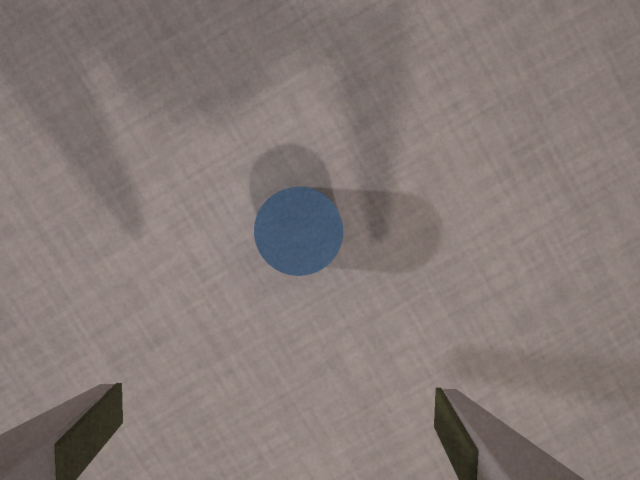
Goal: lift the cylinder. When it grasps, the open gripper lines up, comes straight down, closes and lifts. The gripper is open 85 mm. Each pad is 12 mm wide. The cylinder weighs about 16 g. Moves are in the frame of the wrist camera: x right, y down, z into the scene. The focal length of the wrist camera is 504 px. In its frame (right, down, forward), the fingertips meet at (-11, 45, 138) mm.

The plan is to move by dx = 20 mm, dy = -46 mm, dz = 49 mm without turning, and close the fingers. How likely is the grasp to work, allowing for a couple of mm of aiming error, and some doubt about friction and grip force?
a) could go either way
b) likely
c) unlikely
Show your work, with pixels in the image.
Open fingertips: (228, 235) and (458, 239)
Their height above the table: 12 mm
Way in: clear.
The fingers overlap it by 12 mm from their tips.
Width at the pads: 30 mm
Once gripped, the pads press on it head-on.
Weight: about 16 g
Center of mass: (299, 228), 3 mm horizontally from the middle of where it's gripped
The pads can hold that.
Answer: b

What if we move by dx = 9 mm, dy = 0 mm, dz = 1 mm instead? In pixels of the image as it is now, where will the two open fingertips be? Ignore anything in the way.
(157, 401) and (466, 405)
